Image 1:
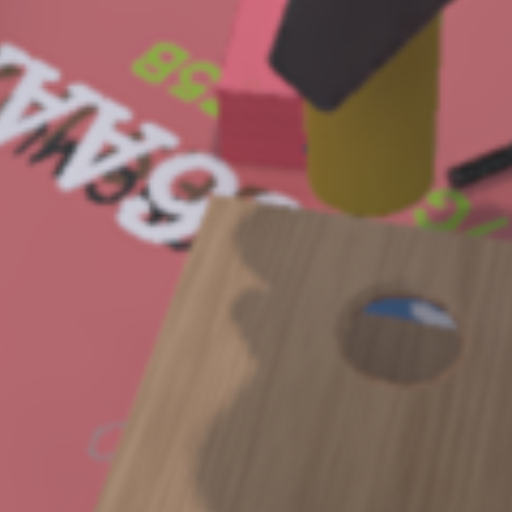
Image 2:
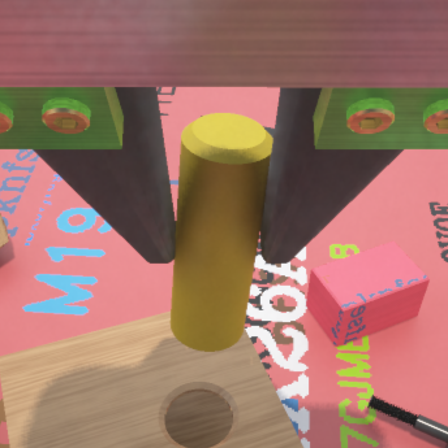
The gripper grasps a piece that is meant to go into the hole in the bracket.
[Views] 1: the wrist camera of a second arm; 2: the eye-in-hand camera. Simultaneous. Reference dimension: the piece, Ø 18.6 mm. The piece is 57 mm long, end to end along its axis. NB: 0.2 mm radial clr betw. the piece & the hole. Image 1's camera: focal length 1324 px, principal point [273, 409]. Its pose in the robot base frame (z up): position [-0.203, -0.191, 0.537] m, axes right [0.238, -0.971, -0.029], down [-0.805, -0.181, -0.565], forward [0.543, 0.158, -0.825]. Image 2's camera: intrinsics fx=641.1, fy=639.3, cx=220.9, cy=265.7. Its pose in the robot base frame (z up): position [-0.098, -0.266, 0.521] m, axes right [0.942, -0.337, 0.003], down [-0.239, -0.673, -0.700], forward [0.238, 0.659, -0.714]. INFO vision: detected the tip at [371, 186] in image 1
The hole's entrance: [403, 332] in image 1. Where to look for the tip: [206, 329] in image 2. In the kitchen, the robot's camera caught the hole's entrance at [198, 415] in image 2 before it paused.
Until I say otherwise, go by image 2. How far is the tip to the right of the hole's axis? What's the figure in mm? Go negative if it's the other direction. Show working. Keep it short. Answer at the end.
Tip at [206, 329], hole at [198, 415]
Gap along the axis ≈ 26.8 mm
Pushed straight in, it lands at [207, 388]
Its miss has a component of 9.9 px right
Scale that way ≈ 3.6 px/mm
Offset = 9.9 / 3.6 = 2.8 mm
So: 2.8

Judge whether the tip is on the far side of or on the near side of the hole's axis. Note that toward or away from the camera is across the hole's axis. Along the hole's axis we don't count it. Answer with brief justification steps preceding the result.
Image 2: tip at [206, 329], hole at [198, 415]
Image 1: tip at [371, 186], hole at [403, 332]
Let g be the gap along the axis, d the offset away from image 2's camera, and s the offset to the right in image 2
s ≈ 2.8 mm
In image 2 it looks 21.1 mm out along the axis: 0.52 g + 0.85 d - 0.01 s = 21.1
In image 1 it looks -6.6 mm across the axis (right is positive): -0.92 d + 0.4 s = -6.6
Solving: g = 26.9 mm, d = 8.4 mm
So: Far side
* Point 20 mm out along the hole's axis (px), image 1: [410, 250]
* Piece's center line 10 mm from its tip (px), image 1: [371, 130]
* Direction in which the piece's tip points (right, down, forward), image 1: [0.05, 0.66, 0.75]
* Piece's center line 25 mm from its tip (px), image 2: [215, 253]
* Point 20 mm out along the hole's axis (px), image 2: [196, 373]
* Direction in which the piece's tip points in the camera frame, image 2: [-0.09, 0.76, 0.65]
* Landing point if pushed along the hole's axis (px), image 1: [366, 301]

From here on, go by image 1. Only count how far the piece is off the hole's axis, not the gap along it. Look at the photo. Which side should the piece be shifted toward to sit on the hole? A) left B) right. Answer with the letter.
B

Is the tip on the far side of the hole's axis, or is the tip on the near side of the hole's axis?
Far side

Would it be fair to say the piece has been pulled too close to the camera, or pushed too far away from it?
pushed
